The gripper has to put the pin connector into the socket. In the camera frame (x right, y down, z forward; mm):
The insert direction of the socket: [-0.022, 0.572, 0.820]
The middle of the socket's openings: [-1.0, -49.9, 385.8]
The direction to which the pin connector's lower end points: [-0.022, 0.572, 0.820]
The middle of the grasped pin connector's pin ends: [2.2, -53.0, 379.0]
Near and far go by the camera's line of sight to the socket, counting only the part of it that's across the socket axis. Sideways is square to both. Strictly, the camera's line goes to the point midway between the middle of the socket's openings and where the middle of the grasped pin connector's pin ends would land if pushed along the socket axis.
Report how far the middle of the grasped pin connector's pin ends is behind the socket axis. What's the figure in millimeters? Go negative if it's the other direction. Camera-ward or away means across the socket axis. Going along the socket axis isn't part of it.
-1.3
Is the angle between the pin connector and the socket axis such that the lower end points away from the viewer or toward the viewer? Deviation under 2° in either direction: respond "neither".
neither
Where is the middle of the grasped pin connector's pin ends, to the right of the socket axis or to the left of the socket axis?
right
